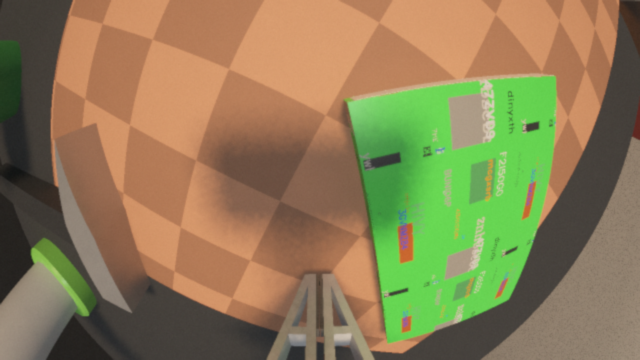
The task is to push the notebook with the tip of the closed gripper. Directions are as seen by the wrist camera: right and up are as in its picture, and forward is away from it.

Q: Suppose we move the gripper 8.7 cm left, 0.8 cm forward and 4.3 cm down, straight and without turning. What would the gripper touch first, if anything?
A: Nothing
